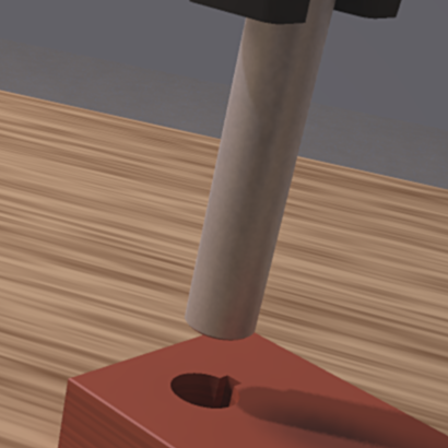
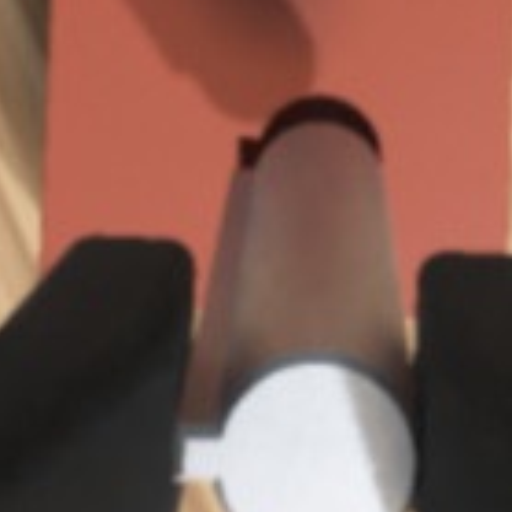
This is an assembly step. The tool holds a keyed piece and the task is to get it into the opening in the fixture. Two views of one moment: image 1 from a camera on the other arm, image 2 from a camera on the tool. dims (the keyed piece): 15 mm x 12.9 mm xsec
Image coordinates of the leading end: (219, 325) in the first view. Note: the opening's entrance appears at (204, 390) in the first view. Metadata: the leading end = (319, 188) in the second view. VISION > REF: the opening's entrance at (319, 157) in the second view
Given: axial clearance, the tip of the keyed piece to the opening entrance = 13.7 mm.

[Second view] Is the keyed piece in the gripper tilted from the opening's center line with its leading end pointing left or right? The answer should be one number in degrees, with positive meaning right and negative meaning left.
0
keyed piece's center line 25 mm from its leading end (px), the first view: (248, 195)
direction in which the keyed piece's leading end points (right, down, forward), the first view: [-0.11, 0.87, 0.48]
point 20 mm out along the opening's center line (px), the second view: (318, 203)
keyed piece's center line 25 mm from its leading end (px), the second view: (318, 256)
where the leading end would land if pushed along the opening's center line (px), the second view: (319, 157)
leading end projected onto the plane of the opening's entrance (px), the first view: (204, 390)
